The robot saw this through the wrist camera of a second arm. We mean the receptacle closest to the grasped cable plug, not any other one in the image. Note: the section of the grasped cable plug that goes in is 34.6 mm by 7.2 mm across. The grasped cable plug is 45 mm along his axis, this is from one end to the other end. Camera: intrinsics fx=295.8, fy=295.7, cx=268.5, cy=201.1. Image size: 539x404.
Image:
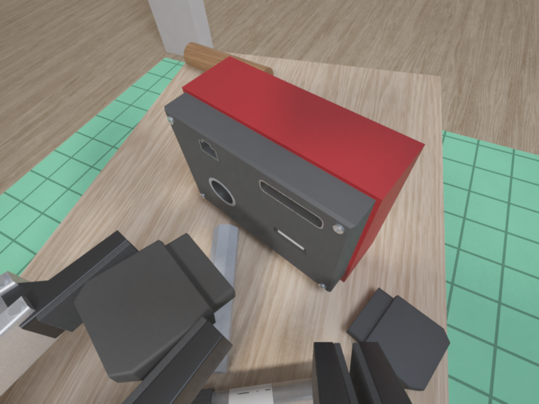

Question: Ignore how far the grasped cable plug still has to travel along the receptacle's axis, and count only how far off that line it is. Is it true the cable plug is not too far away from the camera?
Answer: No
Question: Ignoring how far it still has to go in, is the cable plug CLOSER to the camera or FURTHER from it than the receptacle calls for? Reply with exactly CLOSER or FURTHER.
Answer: FURTHER
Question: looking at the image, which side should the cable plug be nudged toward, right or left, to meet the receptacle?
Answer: right
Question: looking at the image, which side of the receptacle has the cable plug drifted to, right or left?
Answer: left
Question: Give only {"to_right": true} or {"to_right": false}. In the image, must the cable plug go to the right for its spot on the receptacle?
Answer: {"to_right": true}
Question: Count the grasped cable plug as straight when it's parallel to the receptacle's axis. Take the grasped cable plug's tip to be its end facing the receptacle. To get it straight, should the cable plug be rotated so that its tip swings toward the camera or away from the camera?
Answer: Toward the camera
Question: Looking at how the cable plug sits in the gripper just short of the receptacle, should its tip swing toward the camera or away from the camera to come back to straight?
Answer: Its tip should swing 5.3° toward the camera.
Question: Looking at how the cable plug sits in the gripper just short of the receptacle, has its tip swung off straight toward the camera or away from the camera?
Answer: Its tip has swung 5.3° away from the camera.
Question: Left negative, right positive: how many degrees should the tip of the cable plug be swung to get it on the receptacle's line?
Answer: -11.2°
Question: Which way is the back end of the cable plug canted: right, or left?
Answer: It's canted left.
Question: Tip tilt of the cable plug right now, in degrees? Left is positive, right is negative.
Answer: -11.2°
